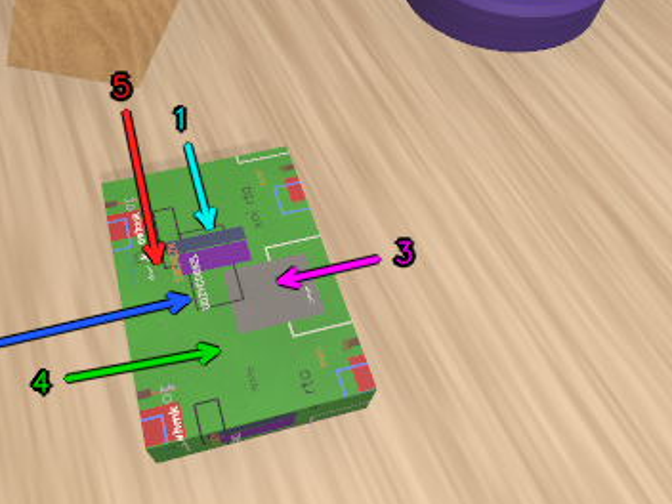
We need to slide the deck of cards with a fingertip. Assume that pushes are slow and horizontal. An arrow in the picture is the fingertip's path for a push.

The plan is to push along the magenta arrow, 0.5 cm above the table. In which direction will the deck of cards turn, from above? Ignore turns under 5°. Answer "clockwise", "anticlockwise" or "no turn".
no turn

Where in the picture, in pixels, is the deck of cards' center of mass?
[227, 290]

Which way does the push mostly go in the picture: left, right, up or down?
left

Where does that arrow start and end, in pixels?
From [376, 259] to [281, 281]
